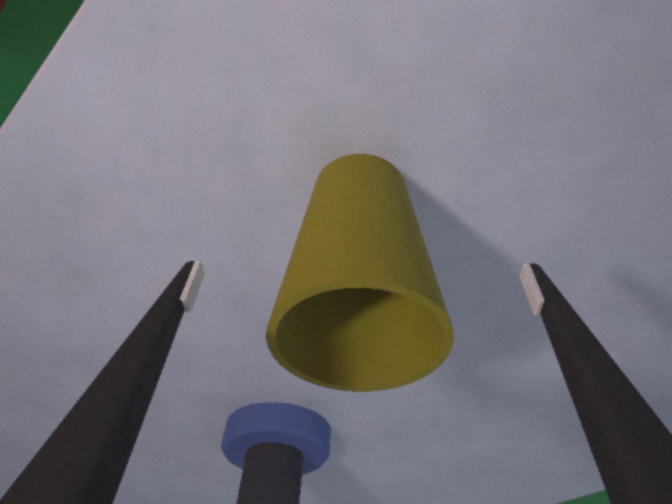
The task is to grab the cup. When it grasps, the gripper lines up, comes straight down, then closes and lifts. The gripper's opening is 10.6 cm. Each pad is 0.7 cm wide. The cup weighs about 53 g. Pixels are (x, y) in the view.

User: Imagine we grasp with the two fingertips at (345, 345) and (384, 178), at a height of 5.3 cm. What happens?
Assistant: It's held firmly, and lifts cleanly.
